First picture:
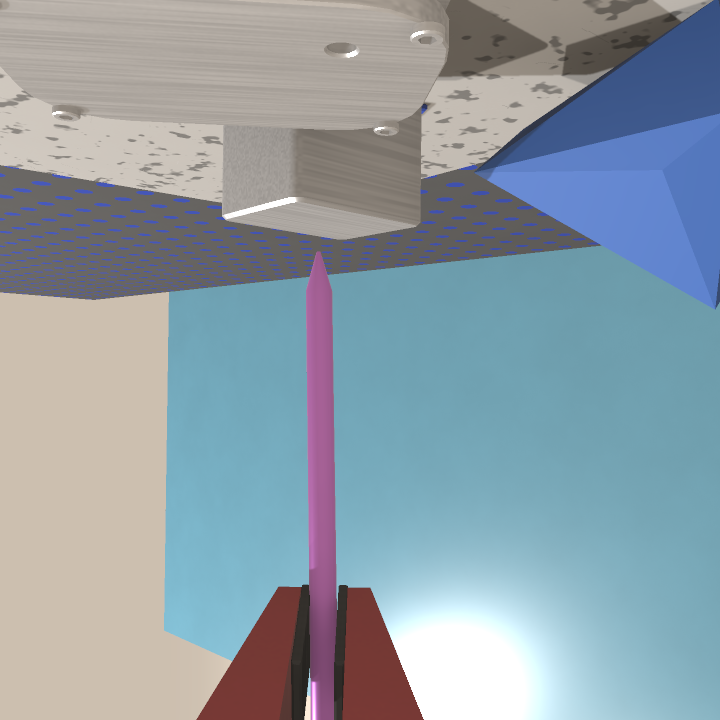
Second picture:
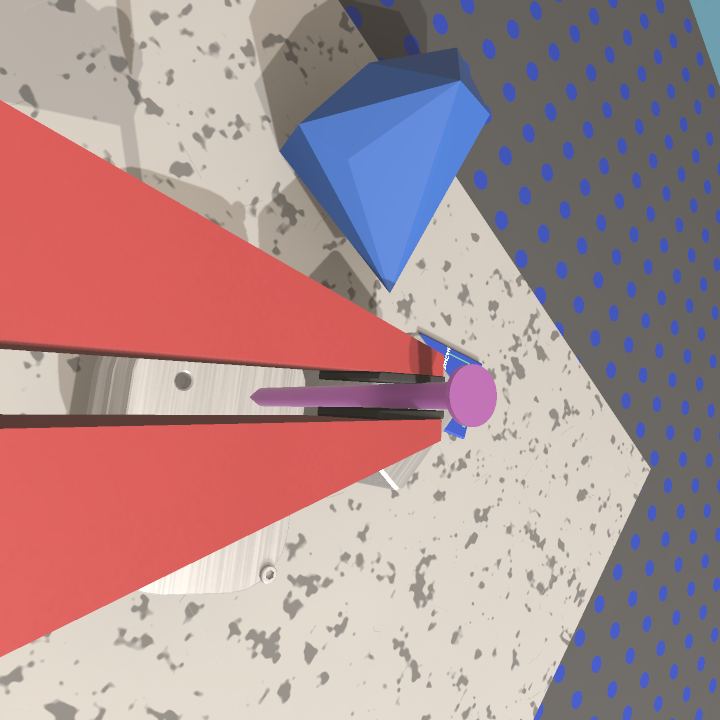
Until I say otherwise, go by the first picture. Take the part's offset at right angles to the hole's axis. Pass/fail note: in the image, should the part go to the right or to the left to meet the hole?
To the right
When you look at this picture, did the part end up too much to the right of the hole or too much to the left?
left
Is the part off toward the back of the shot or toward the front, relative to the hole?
Toward the back
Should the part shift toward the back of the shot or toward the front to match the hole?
Toward the front
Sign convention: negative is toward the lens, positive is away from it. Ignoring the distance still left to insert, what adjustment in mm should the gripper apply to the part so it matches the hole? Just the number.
-3
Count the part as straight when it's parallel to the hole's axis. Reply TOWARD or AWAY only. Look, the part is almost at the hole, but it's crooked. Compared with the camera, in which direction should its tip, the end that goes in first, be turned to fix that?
TOWARD
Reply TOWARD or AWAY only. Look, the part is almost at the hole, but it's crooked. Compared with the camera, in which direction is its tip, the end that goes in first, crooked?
AWAY
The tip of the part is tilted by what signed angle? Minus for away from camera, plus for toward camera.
-5°
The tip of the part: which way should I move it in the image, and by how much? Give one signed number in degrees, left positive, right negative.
-2°
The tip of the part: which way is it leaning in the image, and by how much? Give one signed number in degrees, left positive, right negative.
2°
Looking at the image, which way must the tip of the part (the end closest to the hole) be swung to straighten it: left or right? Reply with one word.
right
